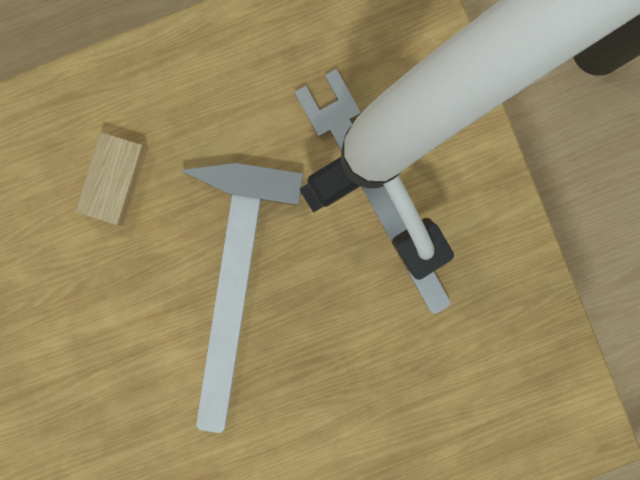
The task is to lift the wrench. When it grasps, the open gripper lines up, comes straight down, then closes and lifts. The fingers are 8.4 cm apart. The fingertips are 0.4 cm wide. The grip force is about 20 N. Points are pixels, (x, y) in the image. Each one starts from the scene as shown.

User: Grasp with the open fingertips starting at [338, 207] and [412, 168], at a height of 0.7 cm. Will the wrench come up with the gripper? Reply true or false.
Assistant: true

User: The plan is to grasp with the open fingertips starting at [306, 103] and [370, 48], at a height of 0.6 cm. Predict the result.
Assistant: A finger hits the wrench on the way in.

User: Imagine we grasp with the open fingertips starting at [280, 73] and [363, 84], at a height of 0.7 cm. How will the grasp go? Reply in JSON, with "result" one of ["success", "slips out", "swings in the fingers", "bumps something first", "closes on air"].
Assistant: {"result": "slips out"}

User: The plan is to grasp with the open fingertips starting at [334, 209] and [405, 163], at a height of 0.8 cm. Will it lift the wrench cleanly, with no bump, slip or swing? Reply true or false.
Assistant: true

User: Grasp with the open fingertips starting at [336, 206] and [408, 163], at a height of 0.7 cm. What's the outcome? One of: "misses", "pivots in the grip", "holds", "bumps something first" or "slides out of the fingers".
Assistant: holds

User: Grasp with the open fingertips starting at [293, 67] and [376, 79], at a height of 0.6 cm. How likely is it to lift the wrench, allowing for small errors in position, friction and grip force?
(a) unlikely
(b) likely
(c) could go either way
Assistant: a
